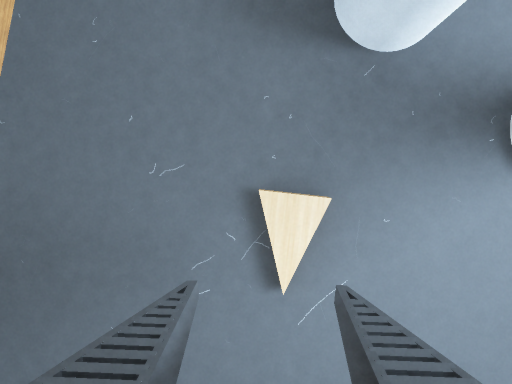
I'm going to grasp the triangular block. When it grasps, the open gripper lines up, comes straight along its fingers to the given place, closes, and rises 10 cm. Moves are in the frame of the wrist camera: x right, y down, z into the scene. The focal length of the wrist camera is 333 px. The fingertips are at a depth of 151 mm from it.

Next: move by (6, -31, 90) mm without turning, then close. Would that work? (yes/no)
no

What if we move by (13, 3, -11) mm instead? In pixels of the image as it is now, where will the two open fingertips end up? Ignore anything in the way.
(225, 305) and (373, 310)

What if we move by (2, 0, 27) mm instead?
(209, 275) and (326, 278)

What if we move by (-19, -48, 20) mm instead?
(168, 185) and (288, 188)
